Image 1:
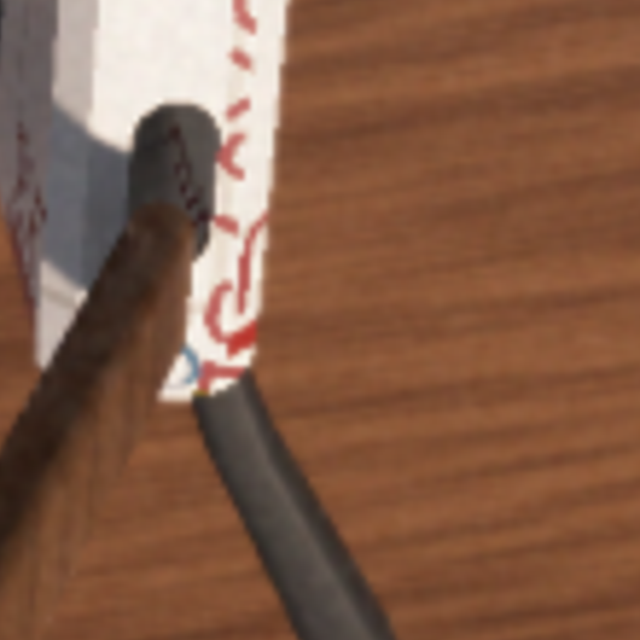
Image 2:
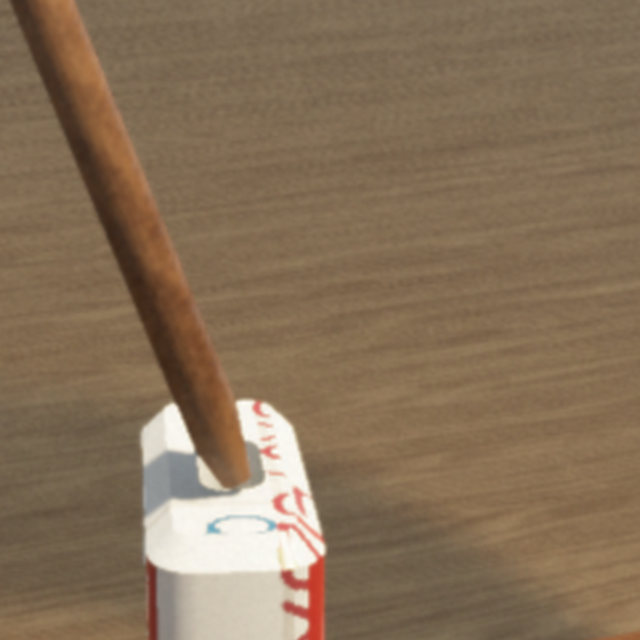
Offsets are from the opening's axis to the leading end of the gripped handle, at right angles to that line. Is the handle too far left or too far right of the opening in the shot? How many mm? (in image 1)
Left, 1.3 mm
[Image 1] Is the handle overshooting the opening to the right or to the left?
left
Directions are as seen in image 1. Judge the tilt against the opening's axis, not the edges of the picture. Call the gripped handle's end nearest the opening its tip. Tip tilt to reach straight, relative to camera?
12.6° toward the camera.
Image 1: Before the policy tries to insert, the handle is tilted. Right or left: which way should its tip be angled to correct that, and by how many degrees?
Left, 17.4 degrees
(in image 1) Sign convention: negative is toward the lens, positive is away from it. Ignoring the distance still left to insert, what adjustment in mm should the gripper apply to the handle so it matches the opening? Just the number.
-4.1
